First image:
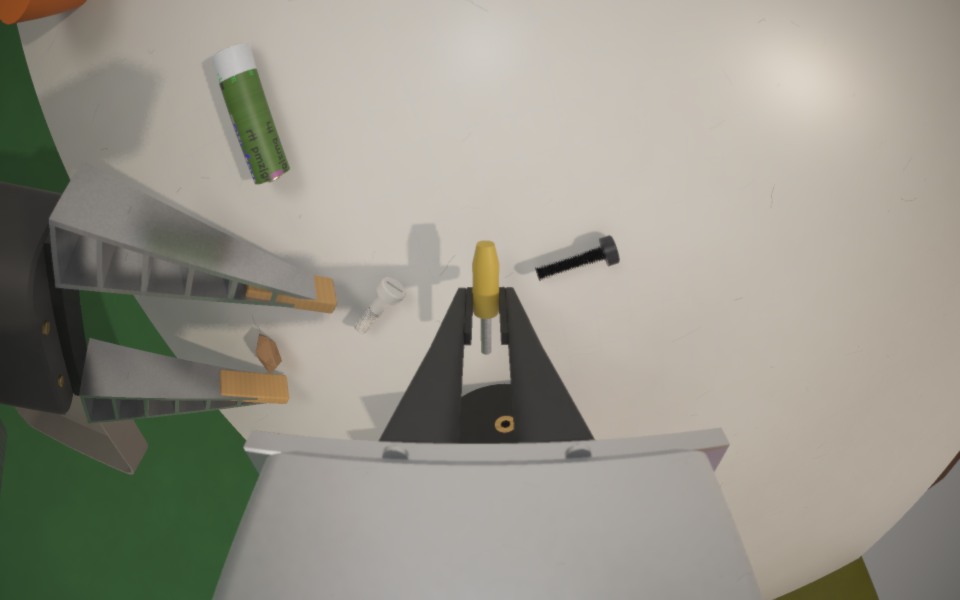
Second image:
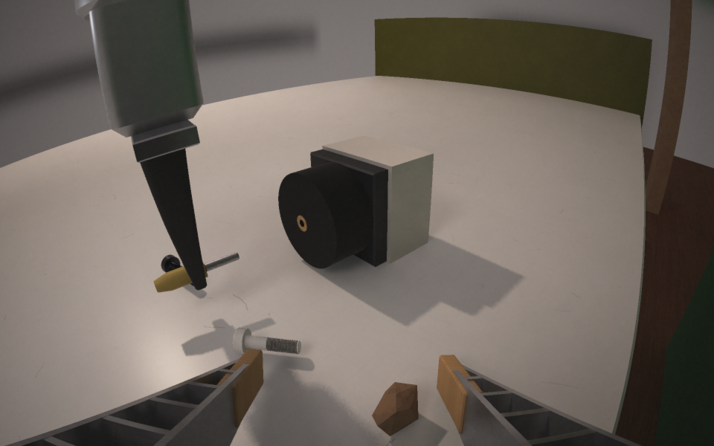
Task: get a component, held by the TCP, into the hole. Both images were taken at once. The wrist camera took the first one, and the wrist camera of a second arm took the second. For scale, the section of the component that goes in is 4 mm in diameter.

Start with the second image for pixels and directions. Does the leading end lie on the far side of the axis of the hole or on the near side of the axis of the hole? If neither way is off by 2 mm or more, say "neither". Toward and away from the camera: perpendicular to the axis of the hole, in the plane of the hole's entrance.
neither
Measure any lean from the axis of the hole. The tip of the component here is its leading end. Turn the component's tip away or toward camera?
away
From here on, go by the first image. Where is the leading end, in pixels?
(486, 352)
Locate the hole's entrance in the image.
(505, 424)
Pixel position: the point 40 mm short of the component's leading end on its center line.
(485, 254)
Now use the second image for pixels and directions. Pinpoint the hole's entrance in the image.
(301, 223)
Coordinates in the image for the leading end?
(238, 255)
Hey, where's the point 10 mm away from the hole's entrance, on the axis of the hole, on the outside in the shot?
(286, 229)
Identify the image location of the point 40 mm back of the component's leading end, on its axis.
(163, 284)
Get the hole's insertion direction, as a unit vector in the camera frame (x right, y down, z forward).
[0.74, -0.32, 0.59]
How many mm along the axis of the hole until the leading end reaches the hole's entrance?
41 mm
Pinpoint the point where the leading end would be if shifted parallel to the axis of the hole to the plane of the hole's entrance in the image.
(305, 228)
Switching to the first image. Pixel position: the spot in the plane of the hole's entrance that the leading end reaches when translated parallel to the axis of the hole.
(499, 421)
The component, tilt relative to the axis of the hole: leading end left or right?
Left
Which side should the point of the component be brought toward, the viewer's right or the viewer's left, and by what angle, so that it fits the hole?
The viewer's right, 8°
